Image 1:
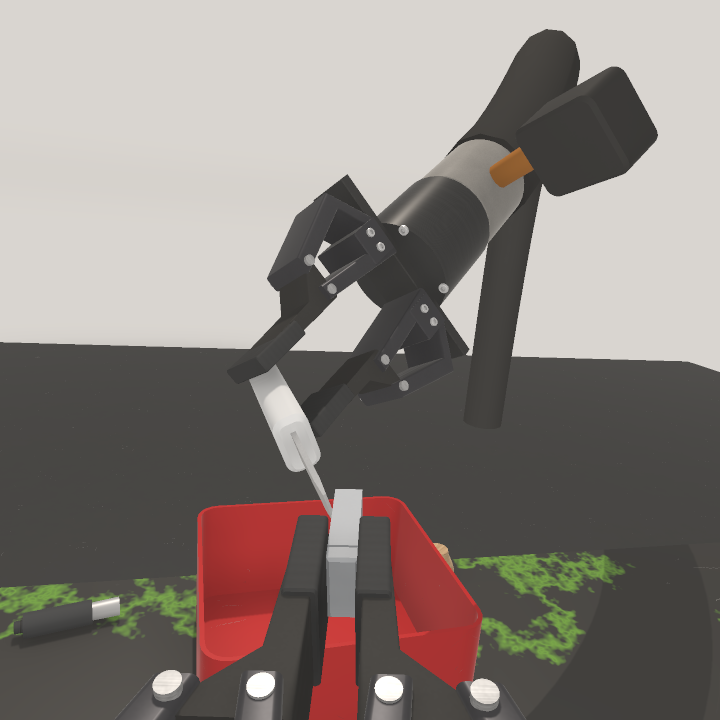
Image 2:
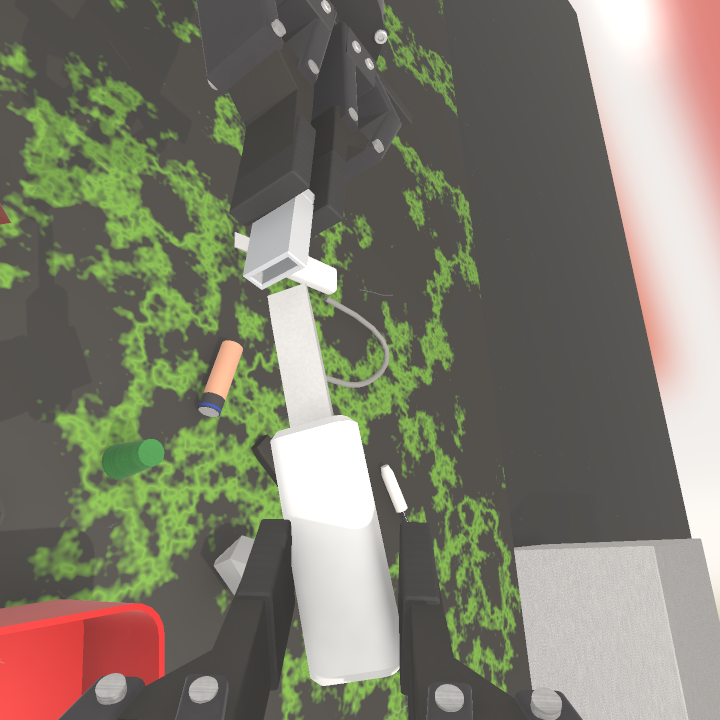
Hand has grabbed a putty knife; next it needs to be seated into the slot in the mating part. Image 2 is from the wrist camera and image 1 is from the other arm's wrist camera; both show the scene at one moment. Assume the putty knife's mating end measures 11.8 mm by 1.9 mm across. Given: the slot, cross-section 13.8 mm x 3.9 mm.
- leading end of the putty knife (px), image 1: [330, 509]
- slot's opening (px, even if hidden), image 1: [349, 514]
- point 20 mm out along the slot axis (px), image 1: [352, 476]
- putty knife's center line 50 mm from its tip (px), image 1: [291, 431]
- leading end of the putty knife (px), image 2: [286, 290]
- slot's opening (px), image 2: [274, 272]
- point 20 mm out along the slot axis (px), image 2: [265, 332]
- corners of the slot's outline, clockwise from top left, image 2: [251, 278], [287, 258], [297, 266], [261, 285]
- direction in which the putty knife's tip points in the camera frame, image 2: [-0.21, -0.94, 0.27]
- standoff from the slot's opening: 2.5 mm
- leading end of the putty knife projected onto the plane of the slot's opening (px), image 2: [287, 283]
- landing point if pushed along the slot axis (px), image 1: [329, 515]
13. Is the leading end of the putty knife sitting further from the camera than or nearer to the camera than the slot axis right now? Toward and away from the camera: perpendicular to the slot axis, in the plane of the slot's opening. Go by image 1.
further
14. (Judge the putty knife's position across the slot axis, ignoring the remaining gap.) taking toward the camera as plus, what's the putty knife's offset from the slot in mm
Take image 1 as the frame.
-0.8 mm
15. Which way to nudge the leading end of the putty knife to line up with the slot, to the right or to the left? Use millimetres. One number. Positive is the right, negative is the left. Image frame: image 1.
5.4
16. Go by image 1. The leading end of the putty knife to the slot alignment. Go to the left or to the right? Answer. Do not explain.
right
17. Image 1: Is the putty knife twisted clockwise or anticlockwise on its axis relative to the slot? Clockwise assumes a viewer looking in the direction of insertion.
clockwise
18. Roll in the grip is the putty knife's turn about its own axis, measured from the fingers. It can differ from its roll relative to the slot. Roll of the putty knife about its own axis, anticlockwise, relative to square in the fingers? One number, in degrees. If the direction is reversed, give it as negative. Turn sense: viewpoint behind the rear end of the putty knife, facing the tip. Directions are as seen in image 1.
17
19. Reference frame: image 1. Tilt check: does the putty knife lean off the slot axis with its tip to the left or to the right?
right
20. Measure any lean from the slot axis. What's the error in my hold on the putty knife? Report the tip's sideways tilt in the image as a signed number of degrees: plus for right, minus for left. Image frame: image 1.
21°
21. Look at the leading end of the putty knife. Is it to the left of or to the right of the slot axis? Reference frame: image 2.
right
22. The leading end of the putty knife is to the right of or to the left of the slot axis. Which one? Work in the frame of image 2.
right
